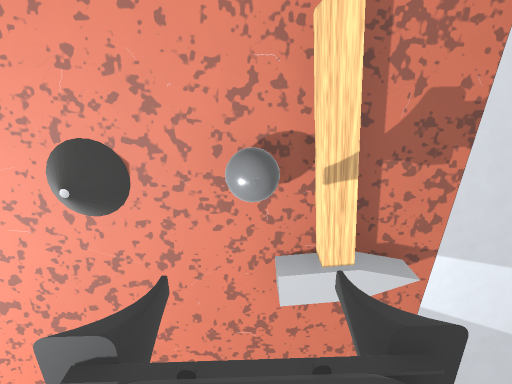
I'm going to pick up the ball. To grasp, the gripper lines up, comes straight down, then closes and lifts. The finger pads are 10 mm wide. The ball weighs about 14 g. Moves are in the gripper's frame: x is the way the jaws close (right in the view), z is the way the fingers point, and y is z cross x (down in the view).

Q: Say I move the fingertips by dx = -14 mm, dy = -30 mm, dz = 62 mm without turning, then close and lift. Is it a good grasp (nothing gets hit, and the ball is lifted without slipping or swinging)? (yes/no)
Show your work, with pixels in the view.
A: Open fingertips: [165, 176] and [287, 173]
Their height above the table: 30 mm
Way in: clear.
The fingers overlap it by 5 mm from their tips.
They meet a corner or a slope.
That's too steep for friction to hold.
Answer: no

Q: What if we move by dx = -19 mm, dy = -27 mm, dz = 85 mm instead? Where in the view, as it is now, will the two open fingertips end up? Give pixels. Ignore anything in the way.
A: [167, 171] and [275, 169]

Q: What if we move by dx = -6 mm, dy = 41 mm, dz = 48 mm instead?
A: [185, 289] and [299, 285]

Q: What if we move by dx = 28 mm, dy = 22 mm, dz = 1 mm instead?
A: [235, 320] and [391, 315]

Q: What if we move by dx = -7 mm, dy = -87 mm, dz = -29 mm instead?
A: [61, 57] and [368, 53]

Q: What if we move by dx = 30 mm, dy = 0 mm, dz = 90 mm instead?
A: [242, 203] and [341, 201]

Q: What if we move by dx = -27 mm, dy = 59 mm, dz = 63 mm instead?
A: [162, 297] and [265, 294]

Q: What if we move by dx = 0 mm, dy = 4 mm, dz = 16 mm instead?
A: [177, 270] and [326, 266]
